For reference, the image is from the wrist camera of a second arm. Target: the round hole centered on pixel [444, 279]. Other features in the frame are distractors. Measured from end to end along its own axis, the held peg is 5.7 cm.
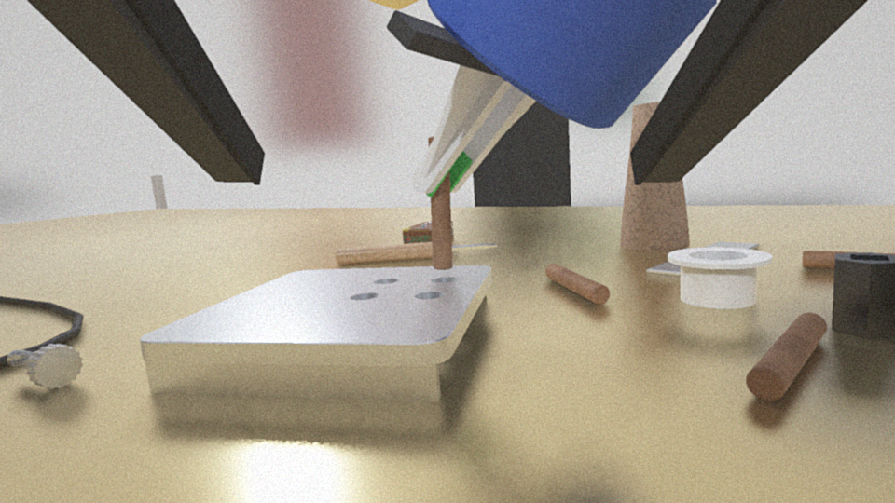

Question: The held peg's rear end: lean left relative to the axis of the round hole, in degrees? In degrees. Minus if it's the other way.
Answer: -2
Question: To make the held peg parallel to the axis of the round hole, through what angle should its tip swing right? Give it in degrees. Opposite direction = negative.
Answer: 2
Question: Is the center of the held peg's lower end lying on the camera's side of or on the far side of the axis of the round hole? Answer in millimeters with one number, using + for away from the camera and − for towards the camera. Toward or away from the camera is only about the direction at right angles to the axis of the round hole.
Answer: 11.0
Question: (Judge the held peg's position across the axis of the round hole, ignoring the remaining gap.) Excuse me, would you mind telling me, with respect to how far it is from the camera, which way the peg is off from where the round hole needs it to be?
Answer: Too far from the camera
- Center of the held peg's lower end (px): [442, 268]
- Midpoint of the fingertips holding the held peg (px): [431, 189]
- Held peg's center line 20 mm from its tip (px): [441, 223]
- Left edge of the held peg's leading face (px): [434, 268]
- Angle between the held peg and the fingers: 43 degrees
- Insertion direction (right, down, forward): [0.07, 0.98, 0.16]
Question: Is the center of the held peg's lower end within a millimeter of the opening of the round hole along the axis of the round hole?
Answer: No
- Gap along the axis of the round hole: 2.7 mm
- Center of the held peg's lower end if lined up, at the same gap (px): [443, 273]
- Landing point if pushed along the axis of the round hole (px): [443, 274]
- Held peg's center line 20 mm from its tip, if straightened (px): [439, 223]
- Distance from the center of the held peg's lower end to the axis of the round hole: 11.0 mm
